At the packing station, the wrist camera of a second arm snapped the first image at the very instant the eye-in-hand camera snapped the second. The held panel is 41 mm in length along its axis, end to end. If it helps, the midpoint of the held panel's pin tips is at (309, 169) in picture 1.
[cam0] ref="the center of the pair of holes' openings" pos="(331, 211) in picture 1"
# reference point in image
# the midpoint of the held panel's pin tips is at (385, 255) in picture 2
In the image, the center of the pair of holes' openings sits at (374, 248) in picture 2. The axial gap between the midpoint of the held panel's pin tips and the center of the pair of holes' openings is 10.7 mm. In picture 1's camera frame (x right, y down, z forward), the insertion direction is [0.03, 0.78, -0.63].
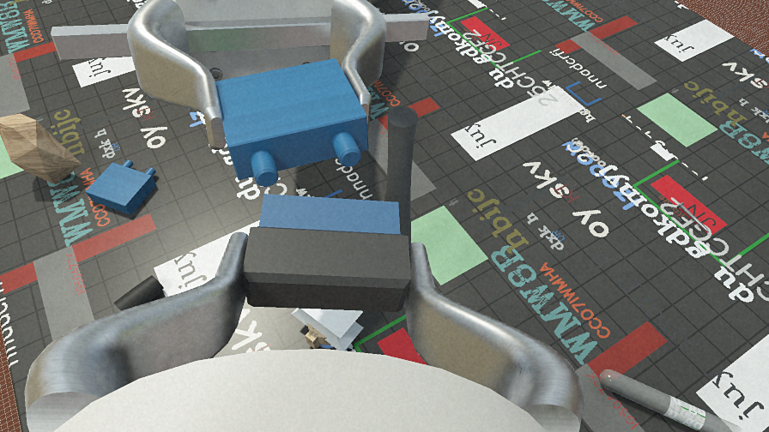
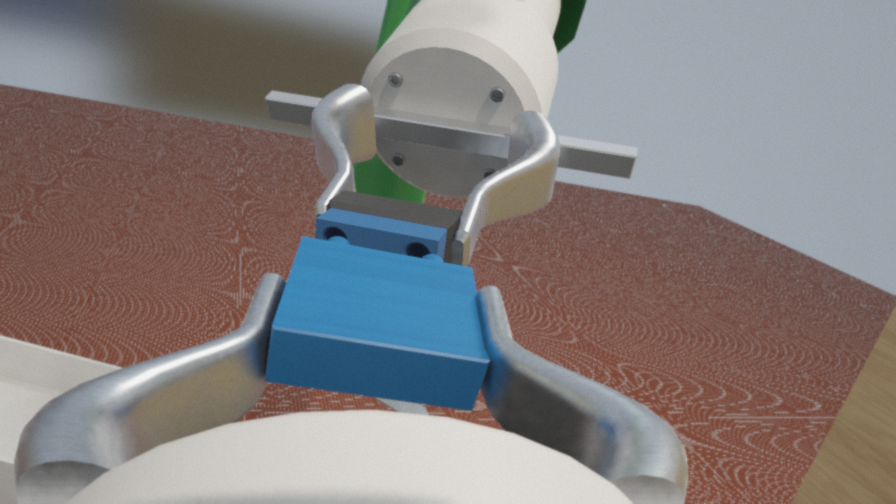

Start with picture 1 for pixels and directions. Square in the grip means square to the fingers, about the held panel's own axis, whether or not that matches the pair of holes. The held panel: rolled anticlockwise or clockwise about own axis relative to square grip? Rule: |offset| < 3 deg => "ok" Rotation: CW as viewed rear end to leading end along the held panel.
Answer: clockwise

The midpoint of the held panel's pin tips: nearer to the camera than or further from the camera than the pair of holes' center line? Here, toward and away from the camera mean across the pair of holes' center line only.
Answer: nearer

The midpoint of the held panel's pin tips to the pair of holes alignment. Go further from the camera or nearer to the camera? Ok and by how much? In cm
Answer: 0.31 cm further

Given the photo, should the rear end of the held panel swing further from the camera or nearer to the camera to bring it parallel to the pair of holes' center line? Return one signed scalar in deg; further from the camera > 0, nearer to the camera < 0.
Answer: -7

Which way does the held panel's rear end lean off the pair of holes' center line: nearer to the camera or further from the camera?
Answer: further

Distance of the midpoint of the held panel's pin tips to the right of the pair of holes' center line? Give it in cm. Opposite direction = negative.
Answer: -0.60

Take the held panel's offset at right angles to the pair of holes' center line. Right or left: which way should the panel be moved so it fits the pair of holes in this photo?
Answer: right

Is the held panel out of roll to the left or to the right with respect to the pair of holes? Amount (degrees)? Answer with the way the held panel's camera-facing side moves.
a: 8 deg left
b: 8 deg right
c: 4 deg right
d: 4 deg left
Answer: a

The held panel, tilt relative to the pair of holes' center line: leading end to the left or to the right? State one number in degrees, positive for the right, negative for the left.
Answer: +16

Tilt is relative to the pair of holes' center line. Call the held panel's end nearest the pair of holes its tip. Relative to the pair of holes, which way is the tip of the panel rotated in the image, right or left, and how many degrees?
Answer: Right, 16 degrees
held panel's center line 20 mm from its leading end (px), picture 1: (293, 124)
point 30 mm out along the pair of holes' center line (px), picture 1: (335, 129)
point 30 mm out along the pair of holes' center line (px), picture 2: (326, 297)
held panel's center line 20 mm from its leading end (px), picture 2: (382, 303)
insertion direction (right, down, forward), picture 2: [0.21, -0.33, 0.92]
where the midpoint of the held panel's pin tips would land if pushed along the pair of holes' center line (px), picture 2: (398, 240)
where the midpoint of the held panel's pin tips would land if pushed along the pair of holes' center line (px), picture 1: (306, 201)
